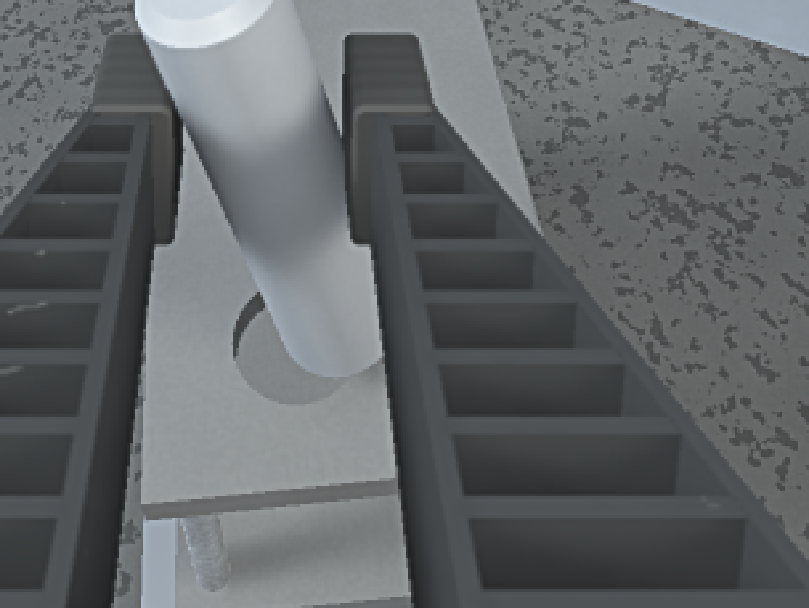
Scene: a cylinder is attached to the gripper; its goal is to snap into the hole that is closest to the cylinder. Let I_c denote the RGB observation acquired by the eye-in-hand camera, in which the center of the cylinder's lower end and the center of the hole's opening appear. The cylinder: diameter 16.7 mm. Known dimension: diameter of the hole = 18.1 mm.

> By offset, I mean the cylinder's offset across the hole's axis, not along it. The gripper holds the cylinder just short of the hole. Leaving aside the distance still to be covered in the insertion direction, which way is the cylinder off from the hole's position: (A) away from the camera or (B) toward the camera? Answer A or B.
B
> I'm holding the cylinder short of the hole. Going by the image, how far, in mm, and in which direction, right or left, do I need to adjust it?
6.5 mm, left
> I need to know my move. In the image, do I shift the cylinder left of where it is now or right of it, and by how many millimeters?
Left of it, 6.5 mm
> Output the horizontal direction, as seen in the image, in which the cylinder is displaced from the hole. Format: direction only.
right
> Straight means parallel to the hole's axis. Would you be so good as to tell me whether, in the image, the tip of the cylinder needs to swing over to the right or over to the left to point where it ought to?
It needs to swing 10° over to the left.
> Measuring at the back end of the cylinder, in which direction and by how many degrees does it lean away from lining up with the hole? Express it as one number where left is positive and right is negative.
+10°
